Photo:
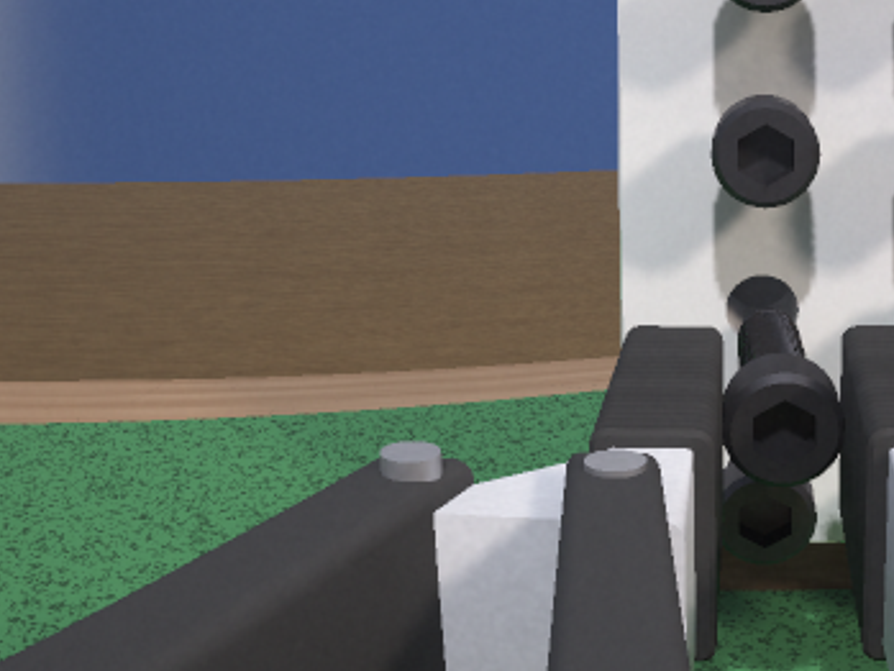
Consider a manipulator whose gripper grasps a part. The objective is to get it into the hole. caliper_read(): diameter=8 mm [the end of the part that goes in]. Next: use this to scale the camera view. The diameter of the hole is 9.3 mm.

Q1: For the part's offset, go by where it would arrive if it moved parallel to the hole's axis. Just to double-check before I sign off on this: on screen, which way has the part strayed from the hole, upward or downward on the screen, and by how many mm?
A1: Downward, 3 mm
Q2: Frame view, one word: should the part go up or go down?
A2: up
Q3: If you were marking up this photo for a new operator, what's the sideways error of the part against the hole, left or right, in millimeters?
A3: Right, 1 mm
